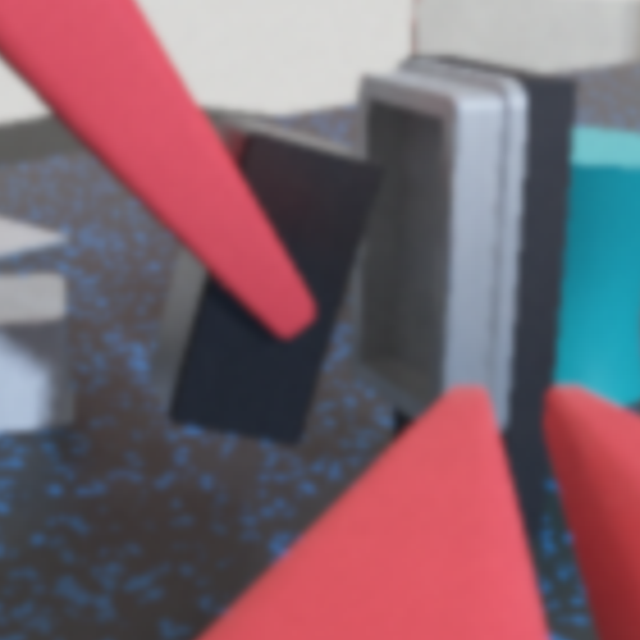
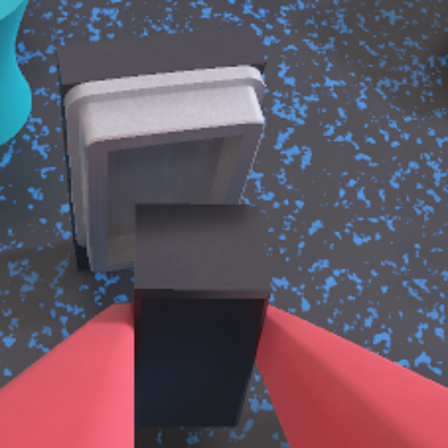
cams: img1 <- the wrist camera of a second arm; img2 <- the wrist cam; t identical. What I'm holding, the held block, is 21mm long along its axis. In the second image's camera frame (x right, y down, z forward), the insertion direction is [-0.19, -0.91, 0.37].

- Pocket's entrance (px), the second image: [166, 208]

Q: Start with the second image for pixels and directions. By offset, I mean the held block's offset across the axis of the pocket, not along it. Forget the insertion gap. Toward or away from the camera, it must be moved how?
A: Toward the camera

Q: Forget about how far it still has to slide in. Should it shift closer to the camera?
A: Yes
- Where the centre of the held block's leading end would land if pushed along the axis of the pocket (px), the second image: [174, 218]

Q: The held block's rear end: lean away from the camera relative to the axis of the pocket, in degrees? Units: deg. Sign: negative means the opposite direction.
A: -19

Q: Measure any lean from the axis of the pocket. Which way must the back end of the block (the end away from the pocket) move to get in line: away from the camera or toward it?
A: Away from the camera

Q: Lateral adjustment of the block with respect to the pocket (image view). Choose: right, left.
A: Left
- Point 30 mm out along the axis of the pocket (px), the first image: [221, 270]
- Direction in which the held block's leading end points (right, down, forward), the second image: [-0.02, -0.77, 0.64]
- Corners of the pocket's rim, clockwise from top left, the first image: [367, 96], [443, 117], [430, 409], [359, 363]

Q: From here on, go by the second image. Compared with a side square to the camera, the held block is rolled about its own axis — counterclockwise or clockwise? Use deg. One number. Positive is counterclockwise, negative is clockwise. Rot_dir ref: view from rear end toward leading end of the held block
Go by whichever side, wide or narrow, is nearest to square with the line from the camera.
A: -6
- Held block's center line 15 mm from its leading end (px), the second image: [192, 344]
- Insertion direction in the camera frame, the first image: [0.84, -0.14, 0.52]

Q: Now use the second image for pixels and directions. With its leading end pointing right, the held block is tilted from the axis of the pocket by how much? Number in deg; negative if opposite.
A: 7
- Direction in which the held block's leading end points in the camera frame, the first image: [0.88, 0.20, 0.44]
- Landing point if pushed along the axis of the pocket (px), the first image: [403, 282]
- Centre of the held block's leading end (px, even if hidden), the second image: [189, 281]
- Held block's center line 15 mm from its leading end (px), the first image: [230, 270]
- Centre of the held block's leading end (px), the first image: [322, 292]
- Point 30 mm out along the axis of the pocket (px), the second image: [199, 352]
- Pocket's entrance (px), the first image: [398, 249]
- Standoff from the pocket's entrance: 14.1 mm

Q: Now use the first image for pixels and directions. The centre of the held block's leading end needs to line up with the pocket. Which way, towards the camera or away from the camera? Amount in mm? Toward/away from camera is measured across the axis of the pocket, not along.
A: 0.5 mm away
